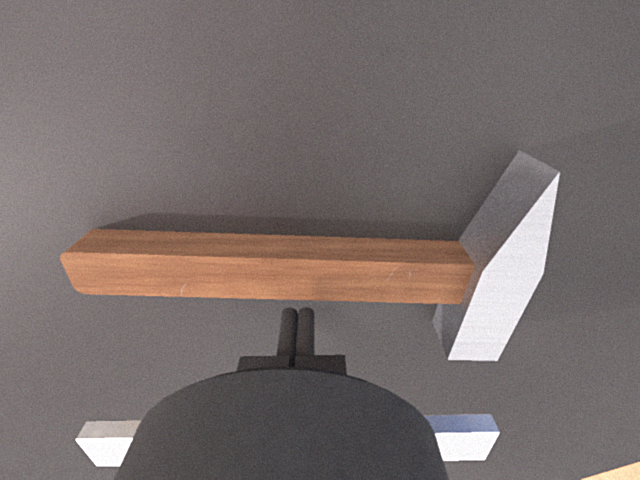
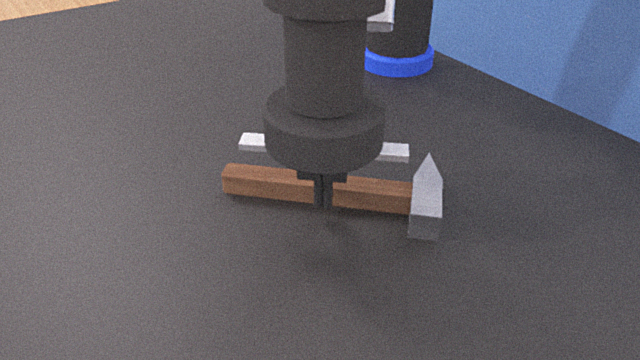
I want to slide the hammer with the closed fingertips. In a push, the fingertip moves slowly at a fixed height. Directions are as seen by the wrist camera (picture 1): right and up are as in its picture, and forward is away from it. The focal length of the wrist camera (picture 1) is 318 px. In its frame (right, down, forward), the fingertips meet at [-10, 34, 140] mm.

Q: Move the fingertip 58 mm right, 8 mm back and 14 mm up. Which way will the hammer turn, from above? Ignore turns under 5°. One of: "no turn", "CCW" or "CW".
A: CW
